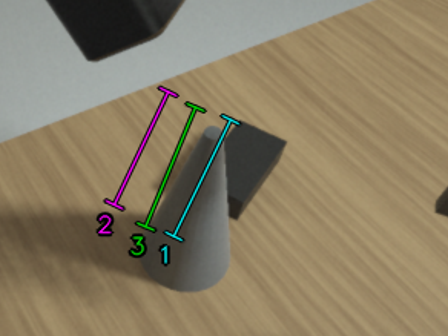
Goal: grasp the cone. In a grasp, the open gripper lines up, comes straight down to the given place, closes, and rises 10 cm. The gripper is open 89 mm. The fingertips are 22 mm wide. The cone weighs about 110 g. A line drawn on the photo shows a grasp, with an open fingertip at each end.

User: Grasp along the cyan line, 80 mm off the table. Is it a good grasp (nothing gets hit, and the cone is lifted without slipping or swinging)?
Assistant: Yes
